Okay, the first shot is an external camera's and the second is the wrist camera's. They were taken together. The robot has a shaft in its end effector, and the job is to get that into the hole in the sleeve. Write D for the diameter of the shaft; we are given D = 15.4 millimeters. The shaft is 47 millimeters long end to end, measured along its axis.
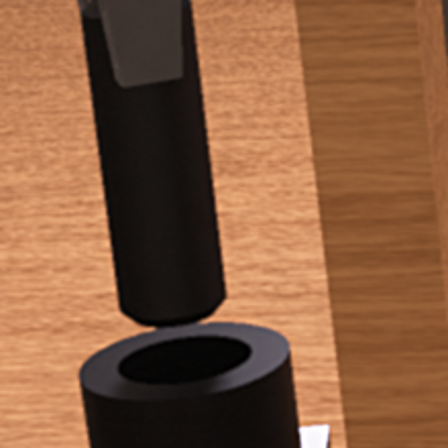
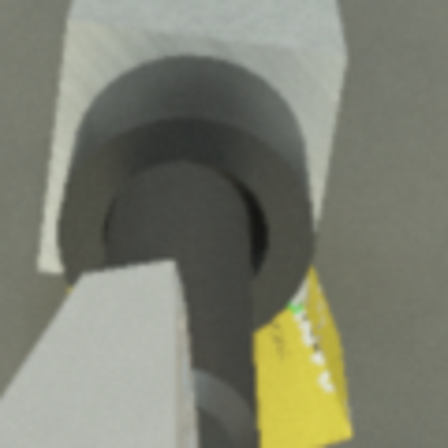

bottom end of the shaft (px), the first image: (174, 315)
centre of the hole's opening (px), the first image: (184, 359)
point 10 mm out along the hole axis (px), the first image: (175, 293)
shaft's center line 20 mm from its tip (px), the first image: (157, 180)
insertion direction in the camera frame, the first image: [0.08, 0.95, 0.30]
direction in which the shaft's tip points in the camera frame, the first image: [0.08, 0.96, 0.26]
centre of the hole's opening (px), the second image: (186, 237)
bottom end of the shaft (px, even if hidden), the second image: (178, 219)
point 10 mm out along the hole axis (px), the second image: (183, 281)
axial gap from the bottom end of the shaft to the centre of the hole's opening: 5.0 mm
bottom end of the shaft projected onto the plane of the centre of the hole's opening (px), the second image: (180, 198)
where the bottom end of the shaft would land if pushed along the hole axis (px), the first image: (179, 348)
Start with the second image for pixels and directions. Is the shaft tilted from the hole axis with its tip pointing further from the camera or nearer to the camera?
further
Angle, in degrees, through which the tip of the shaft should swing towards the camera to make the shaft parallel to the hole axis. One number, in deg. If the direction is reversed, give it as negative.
2
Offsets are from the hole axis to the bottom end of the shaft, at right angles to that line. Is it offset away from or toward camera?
Toward
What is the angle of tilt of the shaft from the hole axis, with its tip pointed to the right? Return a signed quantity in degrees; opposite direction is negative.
0
